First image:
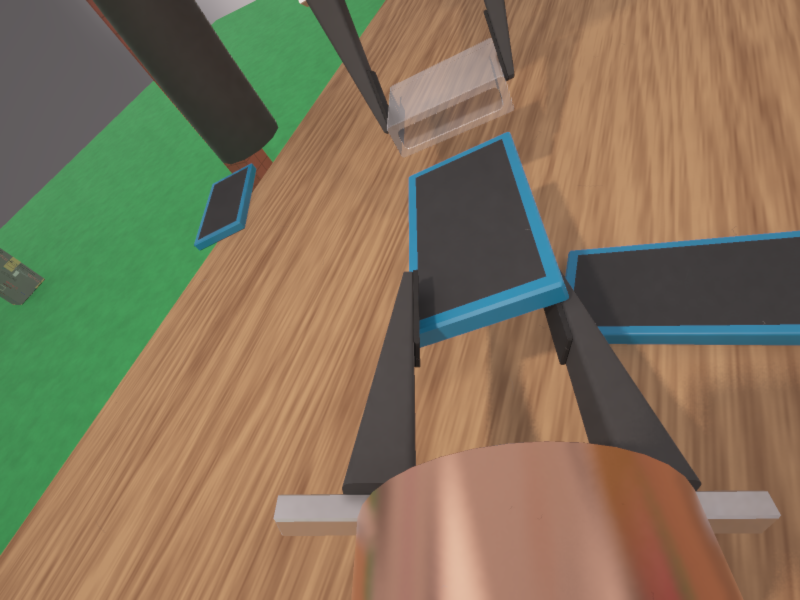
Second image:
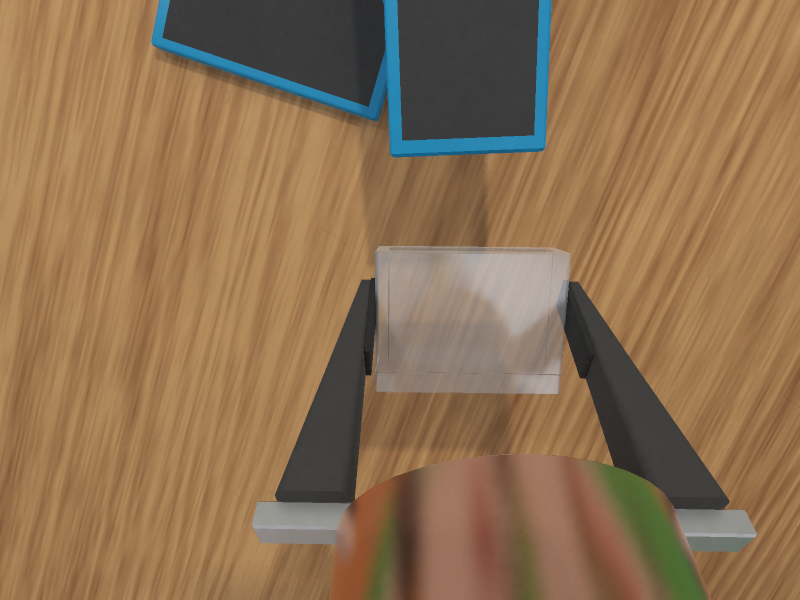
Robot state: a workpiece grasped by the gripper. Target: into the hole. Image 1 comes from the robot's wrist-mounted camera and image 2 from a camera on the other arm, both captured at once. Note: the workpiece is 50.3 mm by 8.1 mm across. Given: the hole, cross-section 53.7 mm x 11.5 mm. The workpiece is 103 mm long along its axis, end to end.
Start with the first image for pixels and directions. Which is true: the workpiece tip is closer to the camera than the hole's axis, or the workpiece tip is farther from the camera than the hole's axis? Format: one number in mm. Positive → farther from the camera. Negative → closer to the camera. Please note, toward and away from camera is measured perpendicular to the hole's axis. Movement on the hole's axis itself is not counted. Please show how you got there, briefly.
The first image: tip at [460, 161], hole at [449, 119]
The second image: tip at [466, 154], hole at [469, 249]
Let g be the gap along the axis, d the offset away from the first image's camera, and s the offset to the right in the first image
s ≈ 3.0 mm
In the first image it looks 18.6 mm out along the axis: 0.46 g + 0.89 d - 0.01 s = 18.6
In the second image it looks 31.1 mm out along the axis: 0.99 g + 0.1 d + 0.02 s = 31.1
Solving: g = 30.8 mm, d = 5.0 mm
=> 5.0
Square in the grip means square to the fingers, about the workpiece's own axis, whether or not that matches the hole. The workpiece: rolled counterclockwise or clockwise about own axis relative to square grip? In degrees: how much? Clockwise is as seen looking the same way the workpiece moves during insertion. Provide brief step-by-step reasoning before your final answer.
Across its tip, its midline runs from [413, 182] to [509, 138]
Square in the fingers, that would run from [408, 162] to [512, 159]
So it's rolled about 25° counterclockwise
=> counterclockwise, 25 deg
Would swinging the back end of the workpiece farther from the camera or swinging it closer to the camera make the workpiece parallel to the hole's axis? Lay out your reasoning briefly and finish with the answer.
Tip at [460, 161]
50 mm back along its center line: [470, 221]
If it were straight, that would be at [467, 230]
The difference has a component of 8.0 px closer to the camera
At about 1.98 px/mm, that's 8.0 / 1.98 = 4.0 mm
Its back end leans asin(4.0 / 50) = 5° that way, so its tip points farther from the camera
=> farther
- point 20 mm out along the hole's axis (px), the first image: [451, 140]
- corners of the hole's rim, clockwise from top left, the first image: [396, 131], [497, 86], [504, 107], [406, 149]
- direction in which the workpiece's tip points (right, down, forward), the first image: [0.01, -0.68, 0.73]
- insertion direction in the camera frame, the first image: [0.02, -0.74, 0.67]
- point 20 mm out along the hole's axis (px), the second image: [471, 187]
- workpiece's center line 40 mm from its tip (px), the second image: [466, 19]
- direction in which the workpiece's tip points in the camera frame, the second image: [0.04, 0.96, 0.27]
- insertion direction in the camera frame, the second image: [-0.01, 0.98, 0.21]
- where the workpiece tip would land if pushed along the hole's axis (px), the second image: [463, 247]
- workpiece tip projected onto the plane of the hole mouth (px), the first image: [456, 127]
